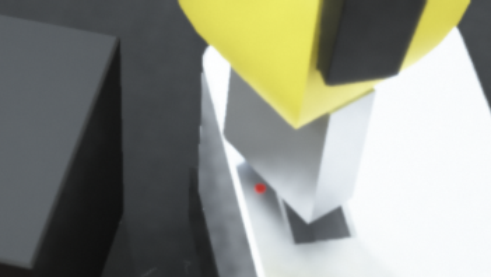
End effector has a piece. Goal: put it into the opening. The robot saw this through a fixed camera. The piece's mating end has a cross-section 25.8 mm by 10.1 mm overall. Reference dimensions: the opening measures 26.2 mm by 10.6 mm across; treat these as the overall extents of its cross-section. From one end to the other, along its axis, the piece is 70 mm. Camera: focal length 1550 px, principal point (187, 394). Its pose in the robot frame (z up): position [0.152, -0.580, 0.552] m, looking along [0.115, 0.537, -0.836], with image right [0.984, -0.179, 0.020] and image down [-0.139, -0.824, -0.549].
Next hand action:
Tilt the piece's rear end 2° left, pivoting on its tip. Turn it 27° clockwise, as seen from its rear end. Shift the piece 4.3 mm right and 0.9 mm farther from the camera. Then push it straight in.
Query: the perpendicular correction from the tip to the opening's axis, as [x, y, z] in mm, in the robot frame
[4.3, -0.4, 0.0]
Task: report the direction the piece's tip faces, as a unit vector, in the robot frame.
[-0.04, 0.00, -1.00]
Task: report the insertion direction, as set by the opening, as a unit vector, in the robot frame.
[0.00, 0.00, -1.00]
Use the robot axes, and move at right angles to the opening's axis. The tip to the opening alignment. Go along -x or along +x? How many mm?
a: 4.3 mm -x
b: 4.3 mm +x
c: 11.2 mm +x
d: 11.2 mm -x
b
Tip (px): (286, 170)
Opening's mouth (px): (307, 183)
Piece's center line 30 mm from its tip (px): (305, 49)
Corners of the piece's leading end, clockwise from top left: (224, 140), (265, 119), (348, 200), (308, 223)
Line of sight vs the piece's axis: 43°
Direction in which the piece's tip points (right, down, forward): [-0.06, 0.56, 0.83]
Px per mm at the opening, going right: 5.4
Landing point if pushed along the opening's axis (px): (284, 184)
